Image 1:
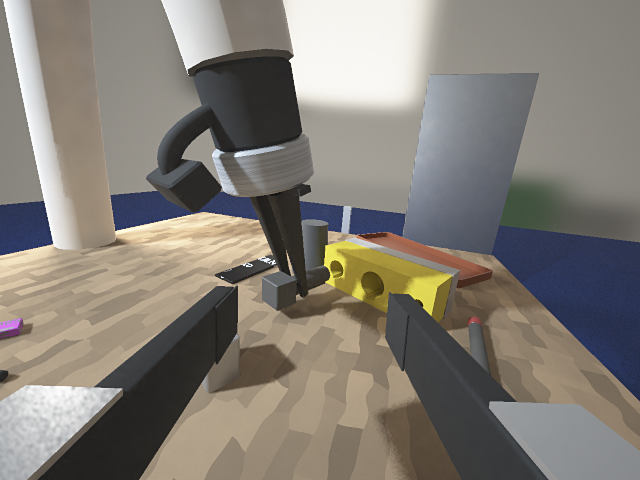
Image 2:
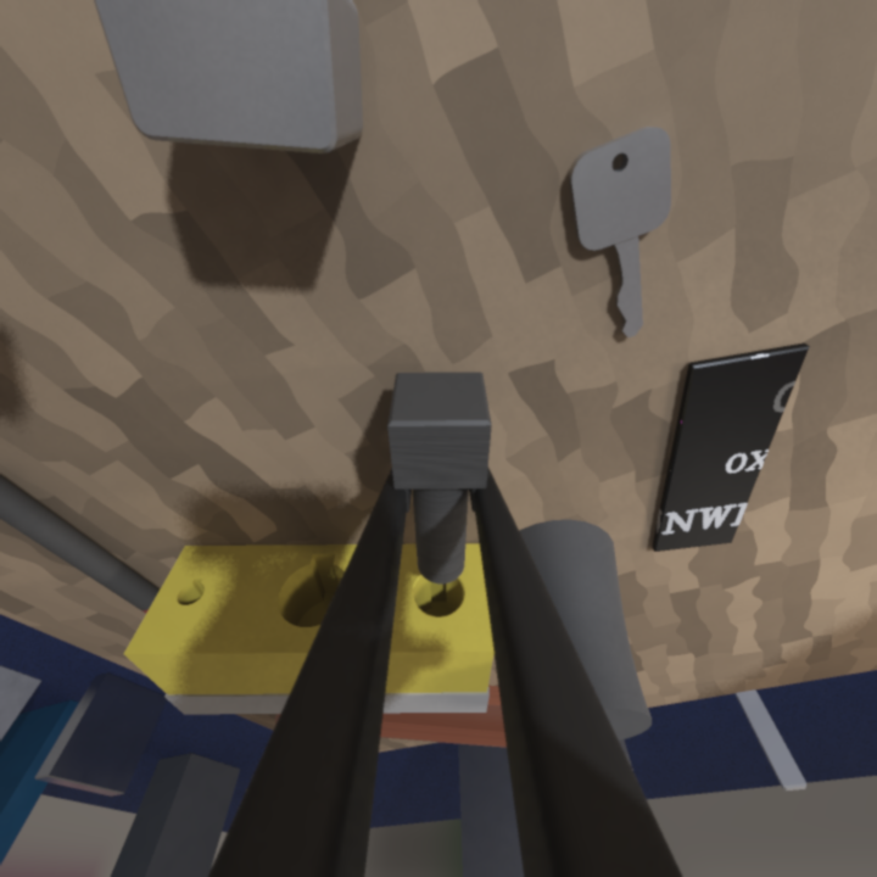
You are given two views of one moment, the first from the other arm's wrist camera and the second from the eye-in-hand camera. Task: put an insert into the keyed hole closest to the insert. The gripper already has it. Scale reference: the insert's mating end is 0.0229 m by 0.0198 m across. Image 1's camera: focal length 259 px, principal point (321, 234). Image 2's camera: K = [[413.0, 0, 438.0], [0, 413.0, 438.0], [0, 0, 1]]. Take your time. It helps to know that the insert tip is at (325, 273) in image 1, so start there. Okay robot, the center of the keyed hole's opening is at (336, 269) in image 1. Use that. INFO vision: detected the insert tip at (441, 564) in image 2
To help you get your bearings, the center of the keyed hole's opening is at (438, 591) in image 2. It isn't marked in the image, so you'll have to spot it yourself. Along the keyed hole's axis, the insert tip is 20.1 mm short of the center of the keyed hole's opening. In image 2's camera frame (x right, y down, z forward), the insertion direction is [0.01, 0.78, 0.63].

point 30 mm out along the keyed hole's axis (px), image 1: (320, 274)
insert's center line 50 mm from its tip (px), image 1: (294, 284)
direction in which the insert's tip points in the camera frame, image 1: [0.70, -0.15, 0.70]
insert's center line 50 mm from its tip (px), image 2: (440, 478)
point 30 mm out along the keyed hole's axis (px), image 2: (437, 551)
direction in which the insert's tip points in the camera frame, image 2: [0.01, 0.78, 0.63]
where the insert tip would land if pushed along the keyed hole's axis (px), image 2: (441, 590)
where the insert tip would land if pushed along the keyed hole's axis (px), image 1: (335, 269)
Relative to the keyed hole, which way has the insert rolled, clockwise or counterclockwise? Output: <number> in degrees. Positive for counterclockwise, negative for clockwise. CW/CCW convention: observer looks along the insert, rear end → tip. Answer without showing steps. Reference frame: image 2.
0.0
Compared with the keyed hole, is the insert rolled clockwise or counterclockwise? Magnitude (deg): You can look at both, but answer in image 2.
0.0°
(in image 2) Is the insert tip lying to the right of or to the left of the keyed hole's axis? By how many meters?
right, 0.001 m
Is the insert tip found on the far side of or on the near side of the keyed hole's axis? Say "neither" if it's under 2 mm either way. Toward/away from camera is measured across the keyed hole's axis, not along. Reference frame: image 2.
neither
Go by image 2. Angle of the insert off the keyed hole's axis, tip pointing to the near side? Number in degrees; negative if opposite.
0.3
